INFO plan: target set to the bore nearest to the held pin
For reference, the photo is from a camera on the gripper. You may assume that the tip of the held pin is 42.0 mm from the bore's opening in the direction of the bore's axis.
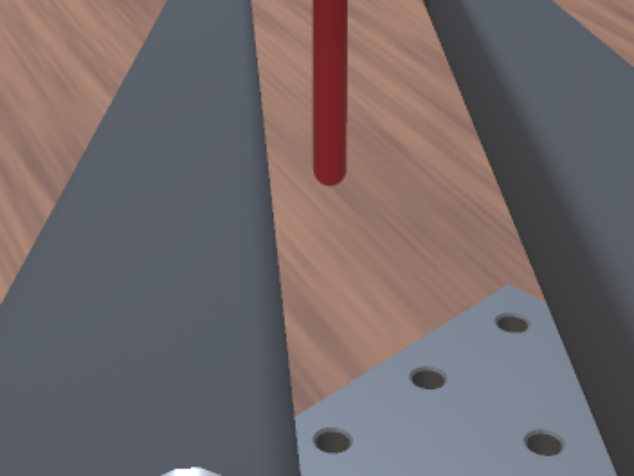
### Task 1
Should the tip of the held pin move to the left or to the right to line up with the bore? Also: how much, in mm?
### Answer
right, 0.6 mm
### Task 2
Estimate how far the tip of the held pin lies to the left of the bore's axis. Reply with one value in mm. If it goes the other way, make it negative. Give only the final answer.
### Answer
0.6
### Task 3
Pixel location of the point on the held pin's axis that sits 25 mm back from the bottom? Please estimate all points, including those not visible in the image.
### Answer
(330, 19)
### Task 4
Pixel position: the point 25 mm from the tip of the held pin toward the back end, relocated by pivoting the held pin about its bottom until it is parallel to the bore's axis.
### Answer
(330, 13)
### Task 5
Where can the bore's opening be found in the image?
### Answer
(332, 440)
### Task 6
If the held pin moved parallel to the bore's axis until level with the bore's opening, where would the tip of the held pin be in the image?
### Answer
(328, 440)
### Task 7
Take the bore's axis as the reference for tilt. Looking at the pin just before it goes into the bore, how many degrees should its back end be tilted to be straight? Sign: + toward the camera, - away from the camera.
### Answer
-4.1°
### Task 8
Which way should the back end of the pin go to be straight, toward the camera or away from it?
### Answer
Away from the camera, by 4.1°.
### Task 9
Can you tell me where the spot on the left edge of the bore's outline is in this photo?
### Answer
(315, 439)
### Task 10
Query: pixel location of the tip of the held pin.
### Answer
(329, 183)
